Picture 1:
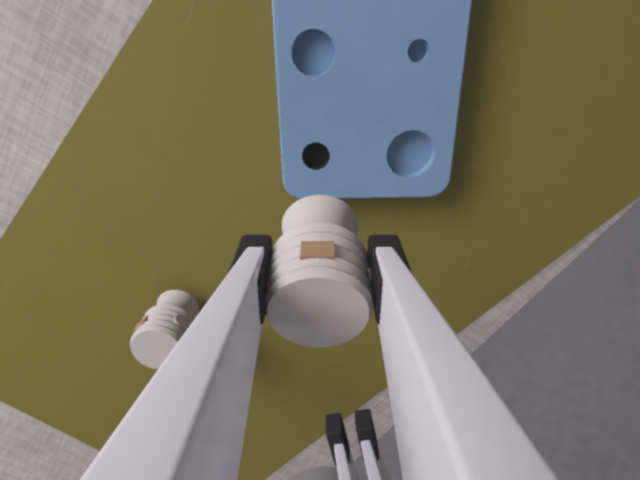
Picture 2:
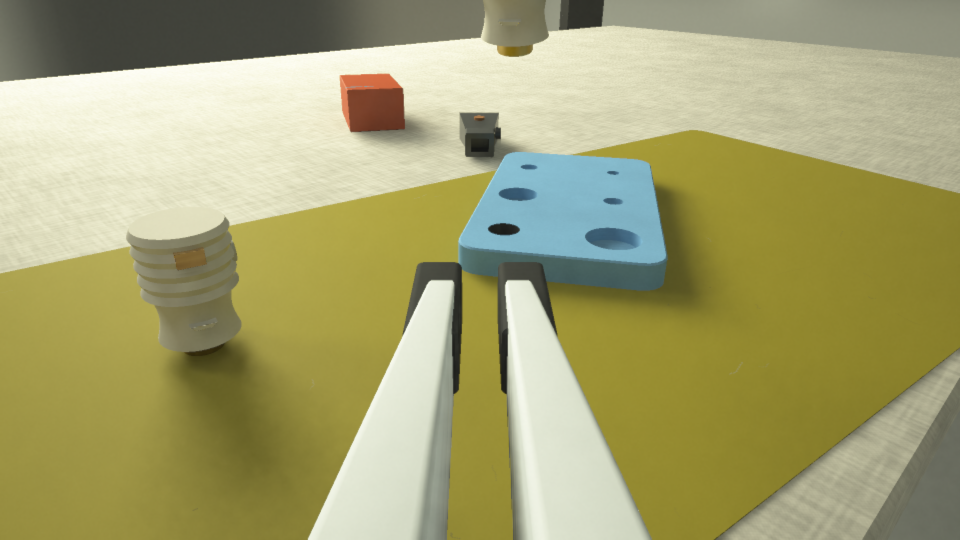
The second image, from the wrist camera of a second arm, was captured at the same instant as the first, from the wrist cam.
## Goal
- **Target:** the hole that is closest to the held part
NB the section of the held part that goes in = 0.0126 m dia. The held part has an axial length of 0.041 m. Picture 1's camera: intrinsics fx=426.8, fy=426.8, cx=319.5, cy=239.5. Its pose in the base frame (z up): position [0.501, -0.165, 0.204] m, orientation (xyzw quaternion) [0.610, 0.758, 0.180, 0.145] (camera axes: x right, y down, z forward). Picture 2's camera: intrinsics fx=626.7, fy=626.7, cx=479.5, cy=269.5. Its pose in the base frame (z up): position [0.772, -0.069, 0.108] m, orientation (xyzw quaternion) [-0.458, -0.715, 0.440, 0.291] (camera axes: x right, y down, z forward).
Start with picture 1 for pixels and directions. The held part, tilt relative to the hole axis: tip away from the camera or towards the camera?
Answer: Towards
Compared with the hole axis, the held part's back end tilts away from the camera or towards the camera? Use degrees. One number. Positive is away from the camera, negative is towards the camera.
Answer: 11
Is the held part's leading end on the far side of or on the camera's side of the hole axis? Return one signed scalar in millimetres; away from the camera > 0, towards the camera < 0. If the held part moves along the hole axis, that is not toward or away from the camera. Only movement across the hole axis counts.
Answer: 0.6
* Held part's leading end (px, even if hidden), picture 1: (320,217)
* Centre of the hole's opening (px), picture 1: (315,156)
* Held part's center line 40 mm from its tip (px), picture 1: (318,312)
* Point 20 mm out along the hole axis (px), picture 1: (315,169)
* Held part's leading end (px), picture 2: (515,51)
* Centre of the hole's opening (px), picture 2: (503,229)
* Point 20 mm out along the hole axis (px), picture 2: (505,181)
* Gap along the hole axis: 68.5 mm
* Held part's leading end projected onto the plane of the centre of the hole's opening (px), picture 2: (508,230)
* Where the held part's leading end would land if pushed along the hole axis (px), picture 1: (320,157)
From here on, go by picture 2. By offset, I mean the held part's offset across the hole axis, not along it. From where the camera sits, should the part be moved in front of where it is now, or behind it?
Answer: behind
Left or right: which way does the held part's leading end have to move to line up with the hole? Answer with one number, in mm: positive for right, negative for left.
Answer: -1.9
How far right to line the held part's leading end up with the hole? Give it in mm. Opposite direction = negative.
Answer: -1.9
